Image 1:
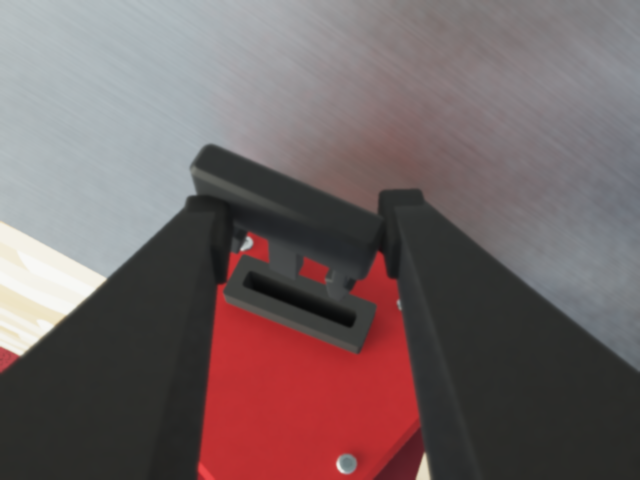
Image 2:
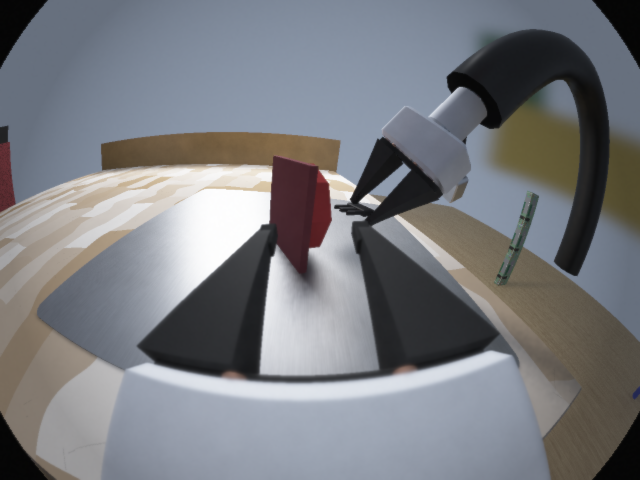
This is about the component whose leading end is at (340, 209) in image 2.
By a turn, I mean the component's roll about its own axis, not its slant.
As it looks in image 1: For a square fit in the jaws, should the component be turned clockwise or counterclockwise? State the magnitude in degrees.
counterclockwise, 27°

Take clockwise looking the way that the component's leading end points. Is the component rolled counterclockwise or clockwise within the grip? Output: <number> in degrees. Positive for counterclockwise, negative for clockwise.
-27

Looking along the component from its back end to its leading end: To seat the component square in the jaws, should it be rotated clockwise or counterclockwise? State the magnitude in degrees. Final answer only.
counterclockwise, 27°

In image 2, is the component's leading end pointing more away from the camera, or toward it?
toward

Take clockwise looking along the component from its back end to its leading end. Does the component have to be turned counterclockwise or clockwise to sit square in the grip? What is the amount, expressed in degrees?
counterclockwise, 27°
